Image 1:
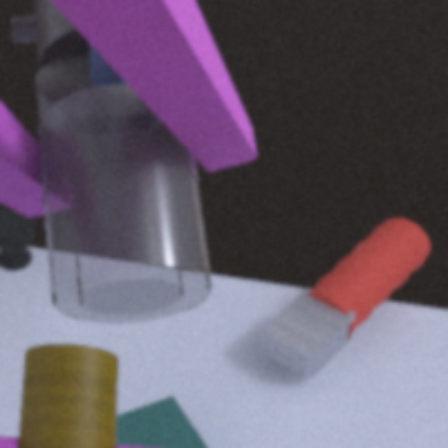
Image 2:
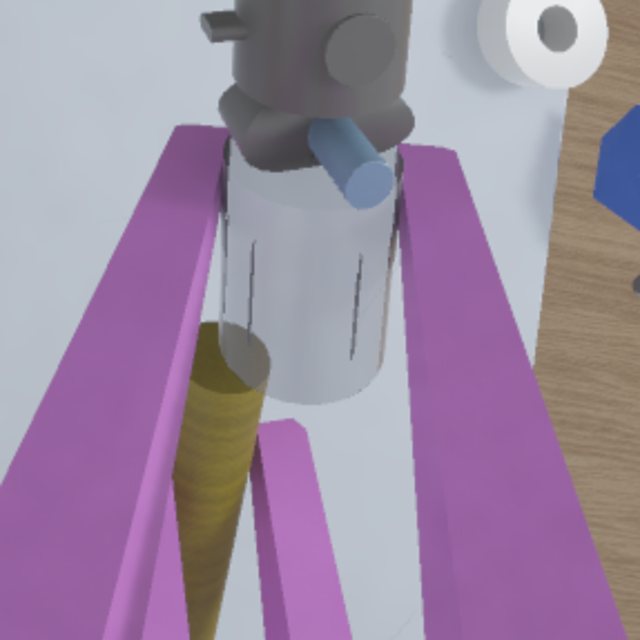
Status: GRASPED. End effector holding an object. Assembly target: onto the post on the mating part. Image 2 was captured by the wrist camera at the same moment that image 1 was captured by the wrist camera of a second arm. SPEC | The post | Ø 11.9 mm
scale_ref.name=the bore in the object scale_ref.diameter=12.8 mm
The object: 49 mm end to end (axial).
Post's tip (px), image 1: [71, 357]
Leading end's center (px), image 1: [131, 297]
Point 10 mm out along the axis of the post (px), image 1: [75, 282]
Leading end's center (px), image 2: [301, 339]
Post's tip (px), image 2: [223, 355]
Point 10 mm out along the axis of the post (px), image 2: [236, 287]
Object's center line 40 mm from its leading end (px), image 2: [320, 30]
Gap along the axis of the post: 6.5 mm
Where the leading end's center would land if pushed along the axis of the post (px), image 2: [291, 384]
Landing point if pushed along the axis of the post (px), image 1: [129, 348]

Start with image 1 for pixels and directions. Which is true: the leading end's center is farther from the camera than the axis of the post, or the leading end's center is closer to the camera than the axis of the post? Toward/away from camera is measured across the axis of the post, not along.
Closer

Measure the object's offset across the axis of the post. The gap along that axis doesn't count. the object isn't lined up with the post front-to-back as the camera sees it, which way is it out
forward, toward the camera

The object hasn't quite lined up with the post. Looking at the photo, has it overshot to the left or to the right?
It has overshot to the right.

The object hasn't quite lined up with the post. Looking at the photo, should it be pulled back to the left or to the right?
It should be pulled back to the left.

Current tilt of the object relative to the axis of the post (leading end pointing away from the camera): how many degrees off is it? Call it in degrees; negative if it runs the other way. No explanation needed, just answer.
-1

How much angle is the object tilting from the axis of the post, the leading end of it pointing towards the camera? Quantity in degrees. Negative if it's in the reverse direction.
1

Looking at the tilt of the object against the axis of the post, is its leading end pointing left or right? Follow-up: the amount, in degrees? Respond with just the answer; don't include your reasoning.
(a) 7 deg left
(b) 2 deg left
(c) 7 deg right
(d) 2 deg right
c

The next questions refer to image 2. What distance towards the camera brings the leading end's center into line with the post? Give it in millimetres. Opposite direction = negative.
-1.6
